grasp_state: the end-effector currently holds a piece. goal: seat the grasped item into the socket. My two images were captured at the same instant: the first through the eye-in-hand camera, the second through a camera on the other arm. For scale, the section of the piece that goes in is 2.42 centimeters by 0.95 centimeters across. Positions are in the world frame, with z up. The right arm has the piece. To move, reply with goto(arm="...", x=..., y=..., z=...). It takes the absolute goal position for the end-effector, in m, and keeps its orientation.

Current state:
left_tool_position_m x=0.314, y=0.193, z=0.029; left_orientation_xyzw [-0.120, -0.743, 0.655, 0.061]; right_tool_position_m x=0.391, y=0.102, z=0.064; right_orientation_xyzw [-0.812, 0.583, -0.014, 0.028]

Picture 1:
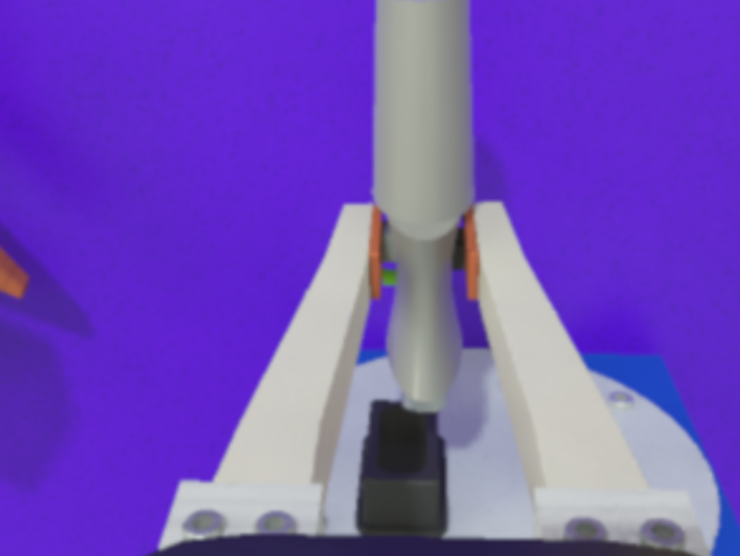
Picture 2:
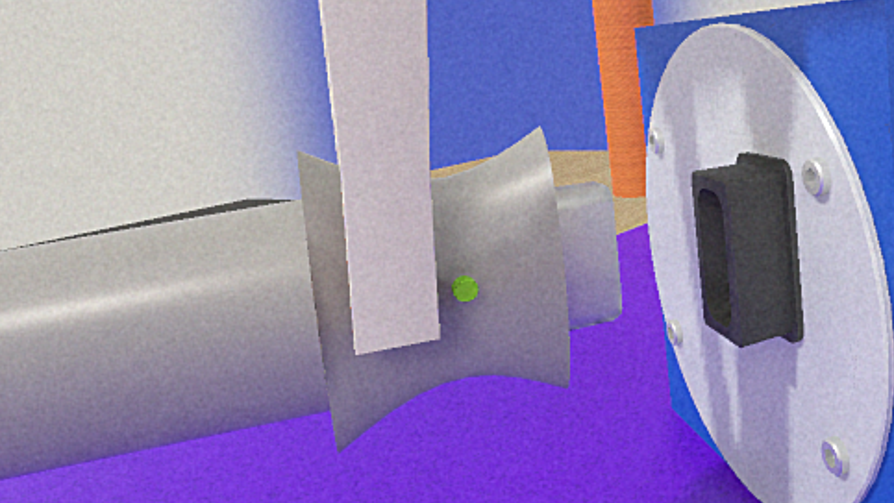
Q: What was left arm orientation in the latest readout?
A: [-0.120, -0.743, 0.655, 0.061]

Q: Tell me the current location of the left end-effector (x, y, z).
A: x=0.314, y=0.193, z=0.029
